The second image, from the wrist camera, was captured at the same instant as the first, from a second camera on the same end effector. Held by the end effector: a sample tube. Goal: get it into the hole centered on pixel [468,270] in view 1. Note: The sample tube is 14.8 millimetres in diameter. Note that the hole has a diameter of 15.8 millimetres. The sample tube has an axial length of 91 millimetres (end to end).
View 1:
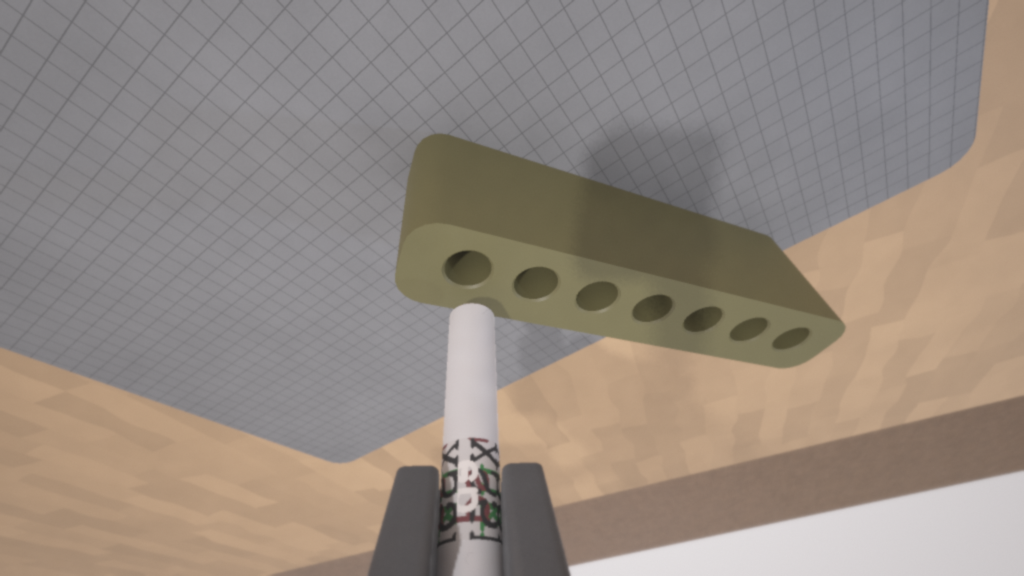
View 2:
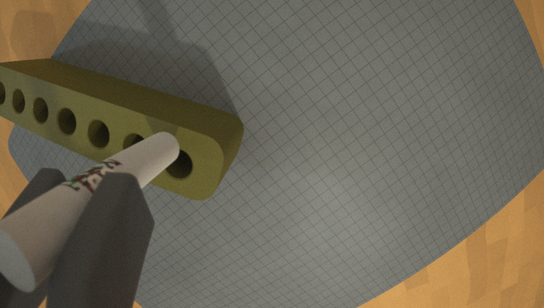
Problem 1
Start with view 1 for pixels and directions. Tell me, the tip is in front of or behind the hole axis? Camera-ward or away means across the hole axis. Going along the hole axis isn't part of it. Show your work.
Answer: View 1: tip at (472, 315), hole at (468, 270)
View 2: tip at (165, 147), hole at (177, 164)
Let g be the gap along the axis, d the offset away from view 1's camera, and s the offset to the right in view 1
s ≈ 0.6 mm
In view 1 it looks 15.3 mm out along the axis: 0.67 g + 0.74 d = 15.3
In view 2 it looks -1.0 mm out along the axis: 0.5 g - 0.54 d + 0.68 s = -1.0
Solving: g = 9.9 mm, d = 11.7 mm
Answer: Behind
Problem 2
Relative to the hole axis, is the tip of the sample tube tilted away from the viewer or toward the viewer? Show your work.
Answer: Tip at (472, 315)
50 mm back along its center line: (470, 466)
If it were straight, that would be at (479, 462)
The difference has a component of 3.8 px away from the viewer
At about 1.68 px/mm, that's 3.8 / 1.68 = 2.3 mm
Its back end leans asin(2.3 / 50) = 3° that way, so its tip points toward the viewer
Answer: Toward
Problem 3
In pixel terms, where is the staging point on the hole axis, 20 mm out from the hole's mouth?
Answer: (470, 315)
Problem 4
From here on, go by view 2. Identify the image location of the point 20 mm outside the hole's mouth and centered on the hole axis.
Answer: (160, 179)
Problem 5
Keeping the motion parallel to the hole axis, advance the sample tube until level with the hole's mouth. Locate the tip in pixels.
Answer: (173, 141)
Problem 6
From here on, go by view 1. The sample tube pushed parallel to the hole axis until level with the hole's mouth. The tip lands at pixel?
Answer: (471, 295)
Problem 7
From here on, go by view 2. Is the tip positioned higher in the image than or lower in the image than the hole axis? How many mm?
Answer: 11.6 mm higher
